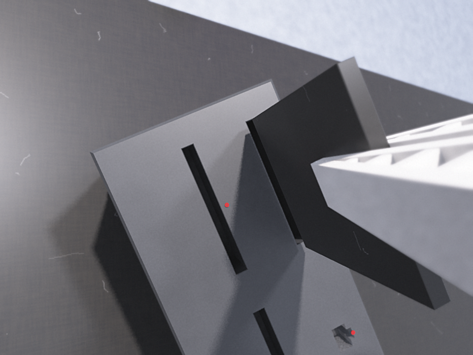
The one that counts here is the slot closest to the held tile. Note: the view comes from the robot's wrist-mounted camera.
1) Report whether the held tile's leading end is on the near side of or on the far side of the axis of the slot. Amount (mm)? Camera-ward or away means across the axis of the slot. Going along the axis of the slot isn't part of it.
0 mm
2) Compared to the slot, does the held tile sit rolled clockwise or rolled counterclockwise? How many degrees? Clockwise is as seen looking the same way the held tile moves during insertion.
0°
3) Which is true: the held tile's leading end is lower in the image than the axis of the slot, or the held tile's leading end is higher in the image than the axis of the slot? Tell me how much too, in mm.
0 mm
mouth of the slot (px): (277, 181)
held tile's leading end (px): (283, 181)
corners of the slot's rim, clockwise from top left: (245, 121), (256, 117), (307, 239), (297, 244)
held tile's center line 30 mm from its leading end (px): (308, 182)
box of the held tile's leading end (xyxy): [251, 115, 314, 247]
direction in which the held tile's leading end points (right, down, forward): [-0.18, 0.00, 0.98]
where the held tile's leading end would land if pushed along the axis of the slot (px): (277, 181)
